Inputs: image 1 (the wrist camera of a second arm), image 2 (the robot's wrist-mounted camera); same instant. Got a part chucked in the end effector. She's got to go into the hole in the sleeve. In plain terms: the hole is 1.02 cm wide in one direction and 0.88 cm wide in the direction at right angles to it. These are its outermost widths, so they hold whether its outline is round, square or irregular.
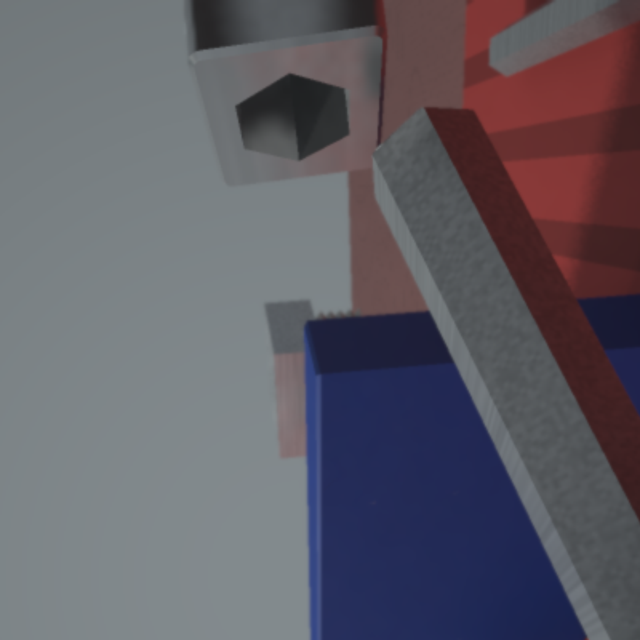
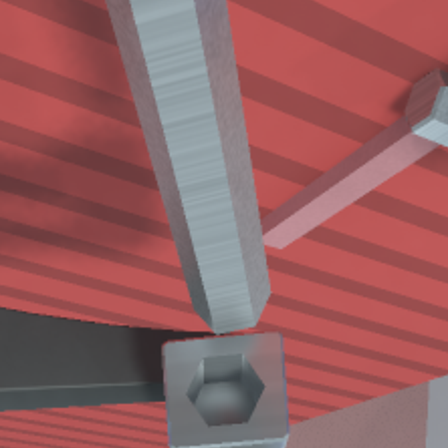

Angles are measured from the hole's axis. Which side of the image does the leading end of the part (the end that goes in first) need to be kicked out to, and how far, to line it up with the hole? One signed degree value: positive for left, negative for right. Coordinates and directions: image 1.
-16°

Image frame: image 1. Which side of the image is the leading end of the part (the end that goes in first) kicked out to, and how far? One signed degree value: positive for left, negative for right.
16°

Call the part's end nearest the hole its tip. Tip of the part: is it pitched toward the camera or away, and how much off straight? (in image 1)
Away, 7°

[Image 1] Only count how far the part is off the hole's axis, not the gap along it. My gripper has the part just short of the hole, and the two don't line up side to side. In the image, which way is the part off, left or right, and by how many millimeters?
Right, 9.5 mm

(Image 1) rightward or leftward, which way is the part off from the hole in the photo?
rightward

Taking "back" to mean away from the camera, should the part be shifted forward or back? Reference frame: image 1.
forward

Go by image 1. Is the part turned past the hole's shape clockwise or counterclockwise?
counterclockwise

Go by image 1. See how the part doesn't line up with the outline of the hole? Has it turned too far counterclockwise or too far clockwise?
counterclockwise

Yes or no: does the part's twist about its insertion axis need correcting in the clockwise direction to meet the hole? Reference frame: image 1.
Yes
